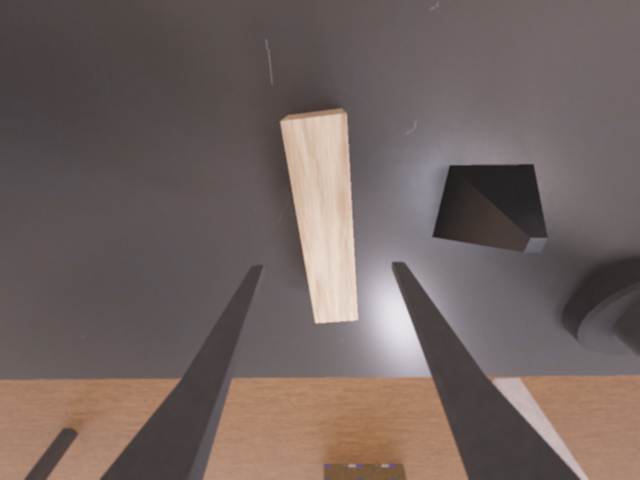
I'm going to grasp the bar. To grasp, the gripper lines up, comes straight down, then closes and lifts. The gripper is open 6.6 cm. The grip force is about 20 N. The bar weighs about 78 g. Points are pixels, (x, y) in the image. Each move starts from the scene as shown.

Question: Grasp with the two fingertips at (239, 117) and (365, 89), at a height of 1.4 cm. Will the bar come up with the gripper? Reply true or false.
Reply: false

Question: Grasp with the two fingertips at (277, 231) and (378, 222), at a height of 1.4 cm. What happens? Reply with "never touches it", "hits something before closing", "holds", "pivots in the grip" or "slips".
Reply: holds

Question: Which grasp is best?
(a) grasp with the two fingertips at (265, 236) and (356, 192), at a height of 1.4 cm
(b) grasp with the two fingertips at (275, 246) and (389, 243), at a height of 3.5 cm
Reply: (a)

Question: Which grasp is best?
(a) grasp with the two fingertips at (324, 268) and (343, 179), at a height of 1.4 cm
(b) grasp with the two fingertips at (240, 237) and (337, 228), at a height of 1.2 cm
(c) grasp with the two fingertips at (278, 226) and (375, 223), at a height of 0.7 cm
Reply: (c)
